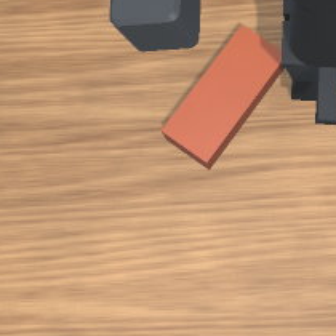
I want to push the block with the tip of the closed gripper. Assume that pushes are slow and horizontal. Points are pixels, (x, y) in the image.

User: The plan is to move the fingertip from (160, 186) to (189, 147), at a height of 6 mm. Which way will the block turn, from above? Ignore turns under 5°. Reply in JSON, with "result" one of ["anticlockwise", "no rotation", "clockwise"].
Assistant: {"result": "no rotation"}

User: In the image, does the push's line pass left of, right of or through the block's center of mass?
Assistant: Through it

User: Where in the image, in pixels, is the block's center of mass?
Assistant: (225, 97)

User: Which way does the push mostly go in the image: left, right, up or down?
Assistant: up
